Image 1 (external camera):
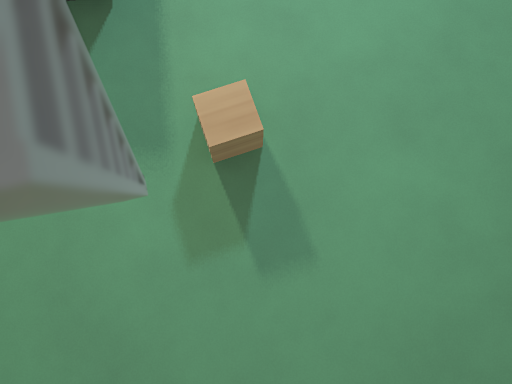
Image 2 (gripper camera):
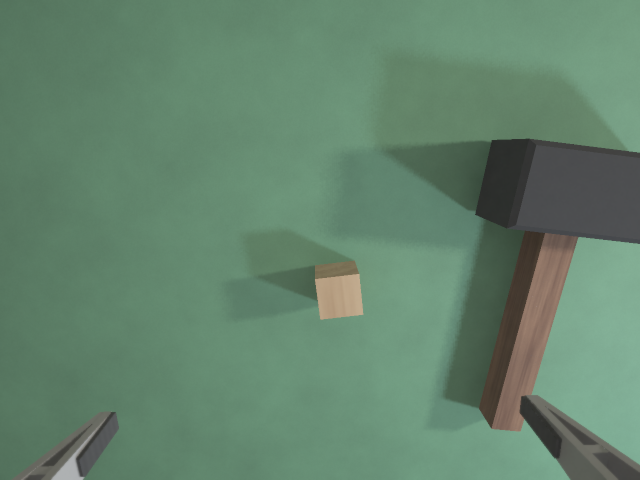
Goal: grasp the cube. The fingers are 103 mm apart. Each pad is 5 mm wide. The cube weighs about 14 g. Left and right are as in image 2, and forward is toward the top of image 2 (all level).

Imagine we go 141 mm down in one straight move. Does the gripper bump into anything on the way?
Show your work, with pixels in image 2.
Path of the gripper's tip: [318, 411] to [317, 255]
Height above the table: 169 mm to 29 mm
Nothing is in the way.
Answer: No
